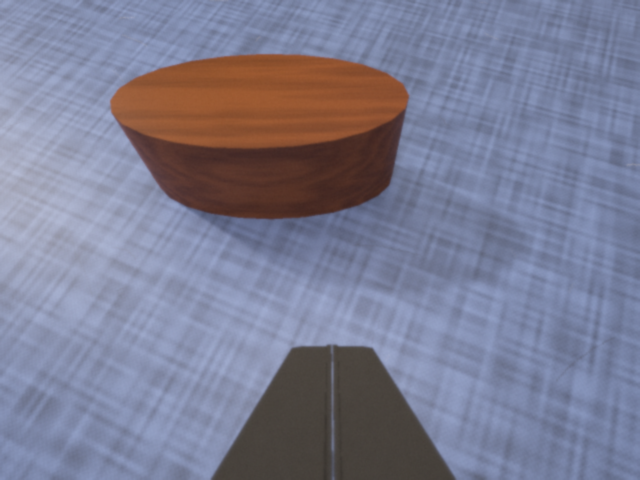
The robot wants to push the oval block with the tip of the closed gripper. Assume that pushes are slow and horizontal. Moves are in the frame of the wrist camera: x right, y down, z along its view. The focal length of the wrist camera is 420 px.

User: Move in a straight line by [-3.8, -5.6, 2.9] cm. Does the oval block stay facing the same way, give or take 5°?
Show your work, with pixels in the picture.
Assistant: The push goes from [332, 354] to [192, 128].
In the picture, it goes mostly up.
The center of mass is at [267, 141]. Projected to the push's height, it's at [261, 112].
The push's line passes left of the center of mass.
Pushing up, left of the center of mass, turns it clockwise.
Answer: No

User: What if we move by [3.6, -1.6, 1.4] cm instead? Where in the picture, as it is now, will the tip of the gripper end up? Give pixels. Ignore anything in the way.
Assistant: [478, 272]

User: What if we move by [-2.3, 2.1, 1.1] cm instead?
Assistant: [232, 428]

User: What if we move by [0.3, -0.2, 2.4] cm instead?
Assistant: [339, 324]
